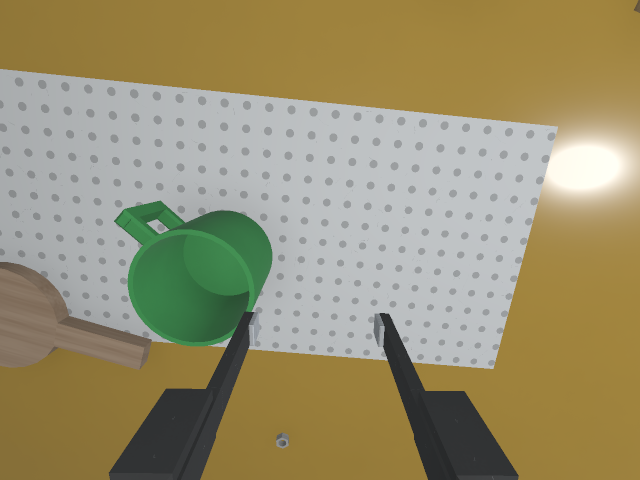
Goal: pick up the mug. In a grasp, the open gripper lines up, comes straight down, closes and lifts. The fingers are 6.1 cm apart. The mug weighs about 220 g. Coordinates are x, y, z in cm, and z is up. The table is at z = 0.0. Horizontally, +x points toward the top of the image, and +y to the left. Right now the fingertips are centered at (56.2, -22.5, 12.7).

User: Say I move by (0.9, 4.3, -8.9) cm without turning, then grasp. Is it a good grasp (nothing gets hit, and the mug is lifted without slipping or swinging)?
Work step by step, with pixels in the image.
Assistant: Open fingertips: (226, 256) and (302, 256)
Their height above the table: 3.8 cm
Way in: clear.
The fingers overlap it by 4.5 cm from their tips.
Width at the pads: 0.5 cm
Once gripped, the pads press on it about 5° from head-on.
Weight: about 220 g
Center of mass: (209, 262), 4.4 cm horizontally from the middle of where it's gripped
The pads can hold that.
Answer: Yes.

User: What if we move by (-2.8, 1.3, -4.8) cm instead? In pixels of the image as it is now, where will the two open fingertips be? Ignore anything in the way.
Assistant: (255, 323) and (342, 324)

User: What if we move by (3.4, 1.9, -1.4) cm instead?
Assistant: (226, 252) and (337, 254)

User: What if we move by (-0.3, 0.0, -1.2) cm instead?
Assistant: (263, 315) and (370, 316)

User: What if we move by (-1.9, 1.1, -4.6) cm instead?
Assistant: (257, 312) and (345, 313)
